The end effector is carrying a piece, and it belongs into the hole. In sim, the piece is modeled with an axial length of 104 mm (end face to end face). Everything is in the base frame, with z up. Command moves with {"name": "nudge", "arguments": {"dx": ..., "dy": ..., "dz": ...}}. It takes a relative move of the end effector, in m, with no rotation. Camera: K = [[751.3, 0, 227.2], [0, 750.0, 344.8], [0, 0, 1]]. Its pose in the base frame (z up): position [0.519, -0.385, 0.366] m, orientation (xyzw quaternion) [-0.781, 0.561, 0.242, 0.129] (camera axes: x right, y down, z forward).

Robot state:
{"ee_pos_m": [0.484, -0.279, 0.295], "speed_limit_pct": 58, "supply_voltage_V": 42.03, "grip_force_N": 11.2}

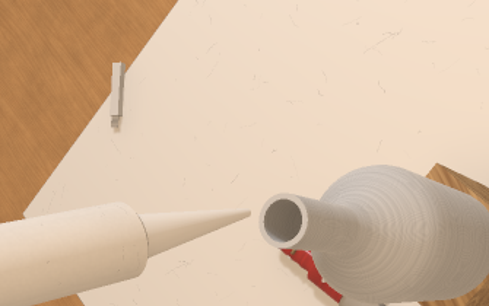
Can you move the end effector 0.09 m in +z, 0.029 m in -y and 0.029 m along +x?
{"name": "nudge", "arguments": {"dx": 0.029, "dy": -0.029, "dz": 0.090}}

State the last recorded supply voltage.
42.03 V
